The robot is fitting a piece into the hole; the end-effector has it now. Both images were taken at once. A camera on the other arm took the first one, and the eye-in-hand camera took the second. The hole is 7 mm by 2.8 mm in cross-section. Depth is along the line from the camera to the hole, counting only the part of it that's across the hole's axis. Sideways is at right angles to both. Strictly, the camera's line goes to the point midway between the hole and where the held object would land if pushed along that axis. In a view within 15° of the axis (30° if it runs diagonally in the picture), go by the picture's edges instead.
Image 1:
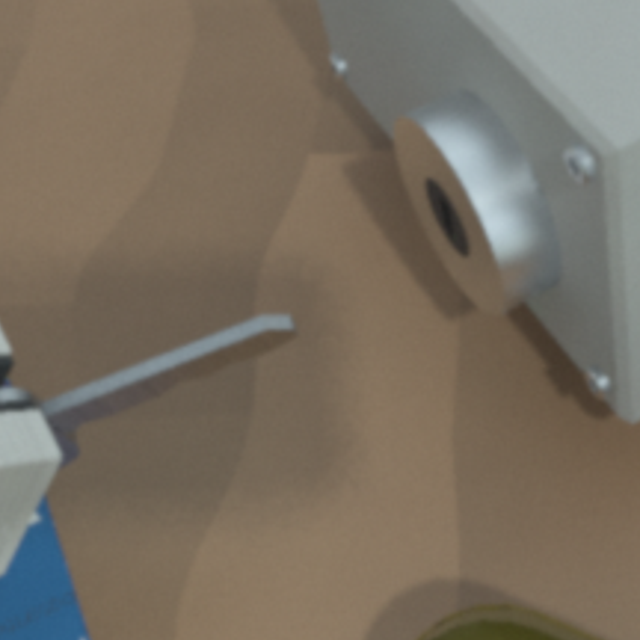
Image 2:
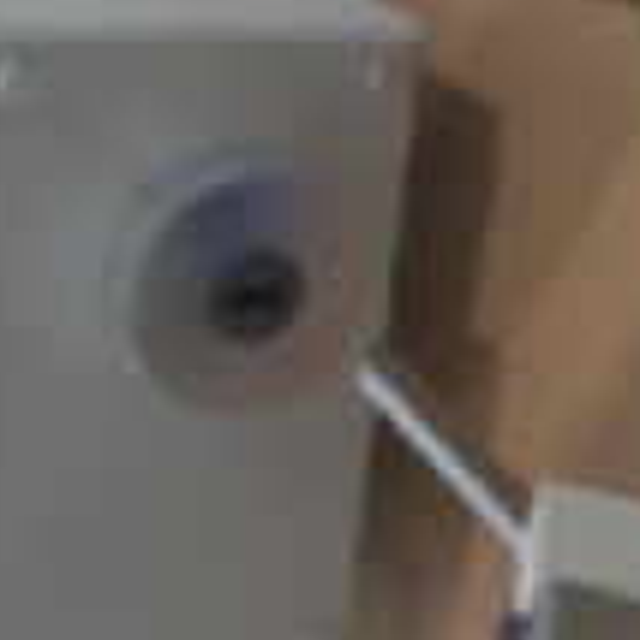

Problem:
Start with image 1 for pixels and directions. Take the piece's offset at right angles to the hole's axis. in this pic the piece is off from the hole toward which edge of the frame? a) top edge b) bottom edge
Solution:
b

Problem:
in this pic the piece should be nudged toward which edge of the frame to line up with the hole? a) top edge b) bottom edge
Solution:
a

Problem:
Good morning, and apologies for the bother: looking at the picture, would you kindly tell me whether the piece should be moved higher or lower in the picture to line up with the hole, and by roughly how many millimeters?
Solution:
Higher, by 4 mm

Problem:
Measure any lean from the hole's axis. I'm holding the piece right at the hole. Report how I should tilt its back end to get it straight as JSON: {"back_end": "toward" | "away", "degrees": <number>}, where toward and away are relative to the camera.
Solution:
{"back_end": "toward", "degrees": 19}

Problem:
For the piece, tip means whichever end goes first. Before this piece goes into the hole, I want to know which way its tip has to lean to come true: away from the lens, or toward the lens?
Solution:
Away from the lens

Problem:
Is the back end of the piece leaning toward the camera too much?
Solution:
No

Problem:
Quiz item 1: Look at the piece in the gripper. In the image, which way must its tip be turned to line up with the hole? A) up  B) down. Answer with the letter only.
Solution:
A

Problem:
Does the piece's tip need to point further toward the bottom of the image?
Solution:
No

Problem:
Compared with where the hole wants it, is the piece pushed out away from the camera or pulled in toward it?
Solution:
Pulled in
